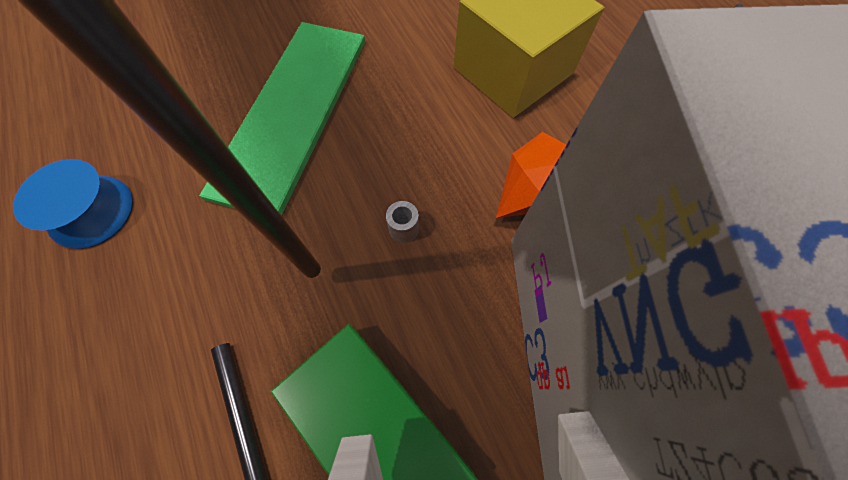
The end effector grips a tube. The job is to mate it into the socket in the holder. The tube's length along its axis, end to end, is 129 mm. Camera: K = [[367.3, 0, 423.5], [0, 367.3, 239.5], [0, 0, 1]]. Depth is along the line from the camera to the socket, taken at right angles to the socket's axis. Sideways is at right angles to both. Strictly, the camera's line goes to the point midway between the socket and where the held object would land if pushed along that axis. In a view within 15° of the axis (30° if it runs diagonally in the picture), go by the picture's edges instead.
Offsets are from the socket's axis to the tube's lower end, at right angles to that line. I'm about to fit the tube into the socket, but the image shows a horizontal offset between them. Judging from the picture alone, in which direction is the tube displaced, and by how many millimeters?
Left, 37.4 mm.
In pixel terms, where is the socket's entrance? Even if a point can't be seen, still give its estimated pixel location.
(402, 215)
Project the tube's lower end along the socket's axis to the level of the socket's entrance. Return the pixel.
(312, 269)
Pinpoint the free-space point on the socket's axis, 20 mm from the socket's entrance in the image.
(398, 188)
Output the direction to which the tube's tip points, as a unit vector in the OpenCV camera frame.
[-0.07, 0.32, 0.95]
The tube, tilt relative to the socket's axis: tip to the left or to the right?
left
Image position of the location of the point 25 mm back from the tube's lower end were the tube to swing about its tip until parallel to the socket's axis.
(287, 243)
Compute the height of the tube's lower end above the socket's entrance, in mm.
0.4
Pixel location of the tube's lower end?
(311, 269)
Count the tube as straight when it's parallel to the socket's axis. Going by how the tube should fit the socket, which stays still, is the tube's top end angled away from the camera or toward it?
The top end is angled 5 degrees toward the camera.
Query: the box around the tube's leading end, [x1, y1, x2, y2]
[302, 260, 320, 277]
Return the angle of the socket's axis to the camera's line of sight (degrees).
26
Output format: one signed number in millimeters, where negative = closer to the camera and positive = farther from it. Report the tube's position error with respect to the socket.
-5.6
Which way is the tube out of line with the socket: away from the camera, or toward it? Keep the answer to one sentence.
It is out of line toward the camera.
